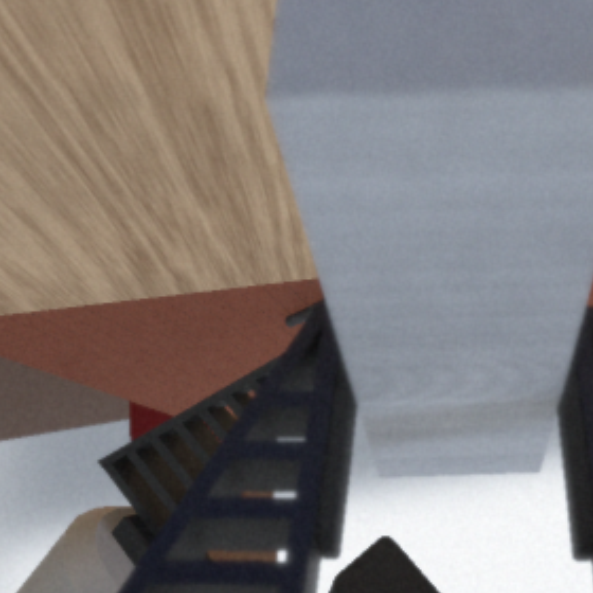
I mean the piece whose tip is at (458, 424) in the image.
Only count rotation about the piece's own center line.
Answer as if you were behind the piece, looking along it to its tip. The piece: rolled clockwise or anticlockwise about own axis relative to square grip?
Anticlockwise
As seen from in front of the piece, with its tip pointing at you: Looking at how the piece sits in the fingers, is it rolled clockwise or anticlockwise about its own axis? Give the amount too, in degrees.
2.0° clockwise
